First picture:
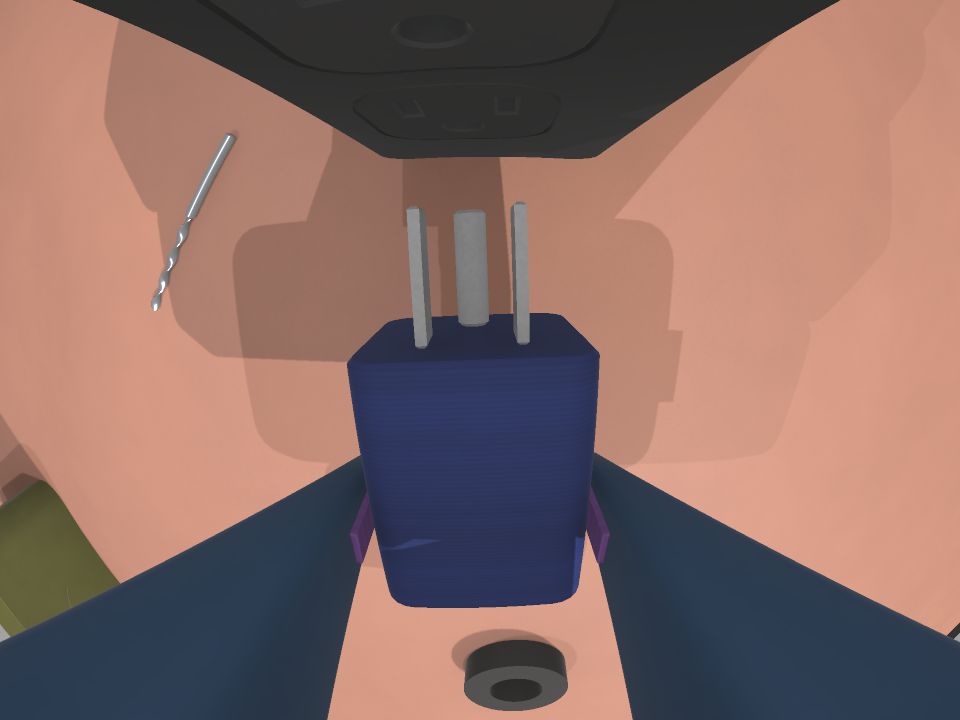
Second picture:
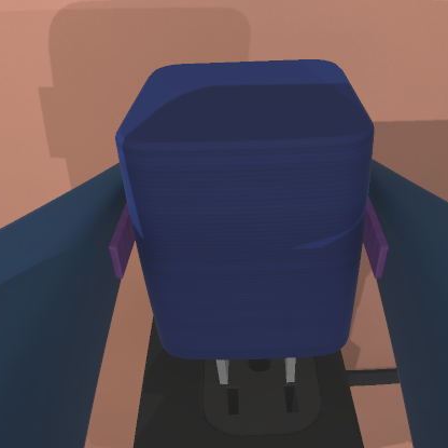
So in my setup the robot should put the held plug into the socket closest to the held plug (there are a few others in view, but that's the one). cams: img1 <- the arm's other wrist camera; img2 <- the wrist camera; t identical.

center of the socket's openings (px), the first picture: (460, 117)
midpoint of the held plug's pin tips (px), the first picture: (468, 207)
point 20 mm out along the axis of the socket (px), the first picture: (460, 255)
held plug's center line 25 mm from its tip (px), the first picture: (475, 381)
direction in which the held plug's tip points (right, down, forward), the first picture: [-0.04, -0.96, -0.28]
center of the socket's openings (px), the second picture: (260, 381)
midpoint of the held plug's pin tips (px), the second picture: (256, 352)
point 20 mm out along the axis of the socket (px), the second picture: (262, 329)
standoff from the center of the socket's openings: 13.3 mm
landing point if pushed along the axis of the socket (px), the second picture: (256, 384)
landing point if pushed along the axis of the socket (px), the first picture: (468, 115)
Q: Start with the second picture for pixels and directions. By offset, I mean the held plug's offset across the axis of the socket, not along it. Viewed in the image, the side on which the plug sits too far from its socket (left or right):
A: Left
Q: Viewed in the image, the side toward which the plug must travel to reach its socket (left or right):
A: Right
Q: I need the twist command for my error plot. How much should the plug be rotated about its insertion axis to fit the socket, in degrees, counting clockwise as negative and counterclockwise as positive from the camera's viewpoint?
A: 2°
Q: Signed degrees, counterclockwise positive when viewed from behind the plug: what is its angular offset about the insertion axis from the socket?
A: -2
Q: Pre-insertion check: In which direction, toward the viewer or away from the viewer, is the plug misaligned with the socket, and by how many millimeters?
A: Toward the viewer, 1.0 mm
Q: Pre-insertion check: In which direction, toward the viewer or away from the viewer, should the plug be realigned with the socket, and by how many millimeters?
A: Away from the viewer, 1.0 mm
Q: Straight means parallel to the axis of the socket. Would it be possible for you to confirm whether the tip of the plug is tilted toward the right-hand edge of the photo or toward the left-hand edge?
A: It is tilted toward the right-hand edge.
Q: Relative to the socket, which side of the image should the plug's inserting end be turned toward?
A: Left
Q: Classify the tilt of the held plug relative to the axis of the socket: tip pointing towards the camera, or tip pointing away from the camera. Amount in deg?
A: 1° away
